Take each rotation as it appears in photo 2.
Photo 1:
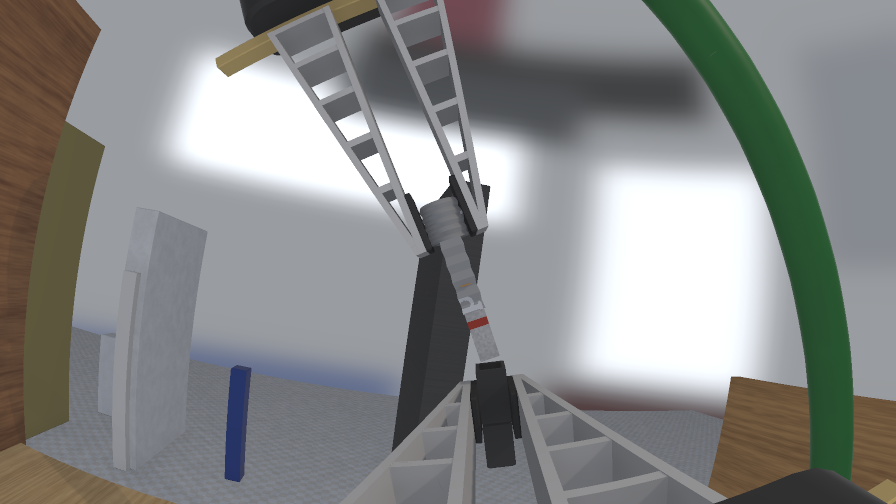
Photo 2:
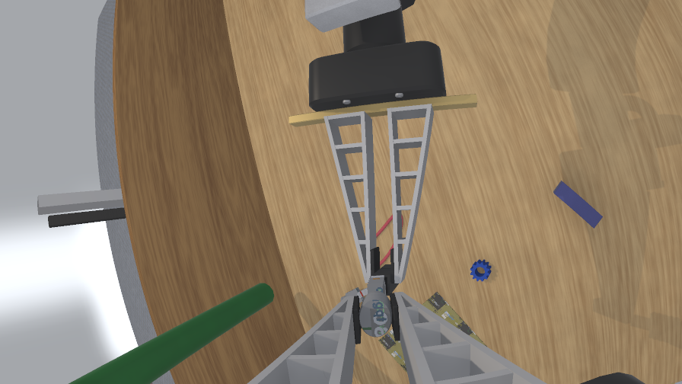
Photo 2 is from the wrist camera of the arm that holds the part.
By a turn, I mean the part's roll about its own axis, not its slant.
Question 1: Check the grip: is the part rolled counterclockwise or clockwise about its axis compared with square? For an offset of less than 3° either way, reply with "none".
none
